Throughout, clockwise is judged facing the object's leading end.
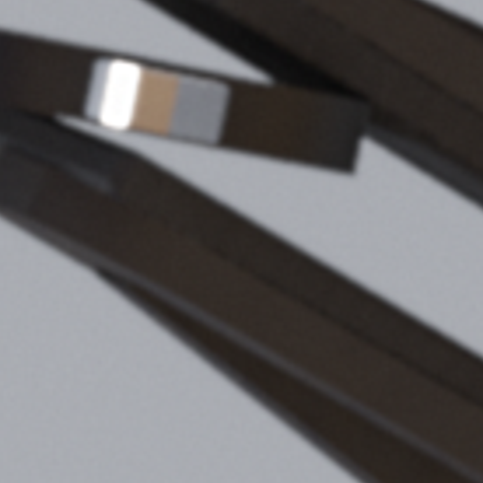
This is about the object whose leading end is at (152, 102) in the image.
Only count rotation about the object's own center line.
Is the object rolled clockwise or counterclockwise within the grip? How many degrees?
15.8 deg counterclockwise
